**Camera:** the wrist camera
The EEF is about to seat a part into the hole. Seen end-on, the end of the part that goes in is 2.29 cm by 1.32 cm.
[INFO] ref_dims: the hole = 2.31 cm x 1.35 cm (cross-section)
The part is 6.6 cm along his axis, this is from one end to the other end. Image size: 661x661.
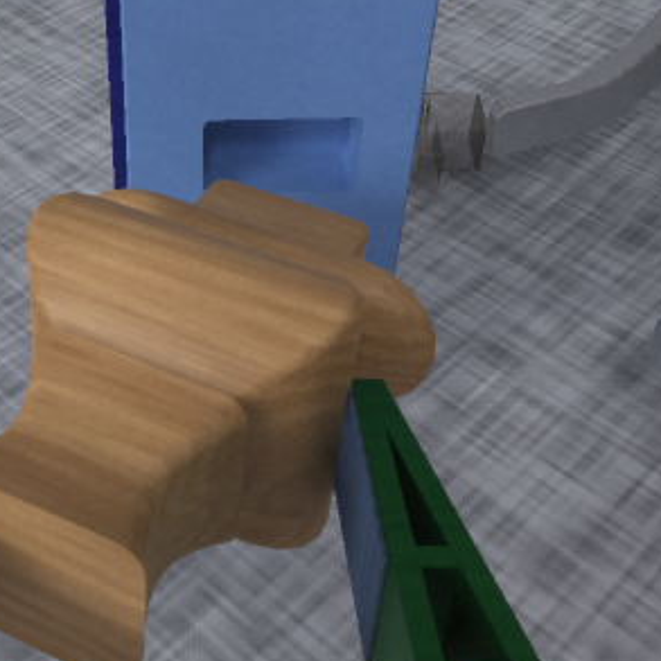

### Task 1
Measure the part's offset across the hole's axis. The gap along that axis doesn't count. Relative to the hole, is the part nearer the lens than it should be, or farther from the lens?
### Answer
Farther
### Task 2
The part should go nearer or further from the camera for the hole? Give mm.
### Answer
Nearer, 1.8 mm.
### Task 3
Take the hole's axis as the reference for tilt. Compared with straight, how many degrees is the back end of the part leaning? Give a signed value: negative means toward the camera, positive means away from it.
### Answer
-10°
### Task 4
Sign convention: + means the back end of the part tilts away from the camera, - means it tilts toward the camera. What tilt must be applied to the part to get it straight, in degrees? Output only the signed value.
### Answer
+10
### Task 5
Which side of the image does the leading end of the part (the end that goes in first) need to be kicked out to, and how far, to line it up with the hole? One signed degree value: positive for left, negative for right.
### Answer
27°
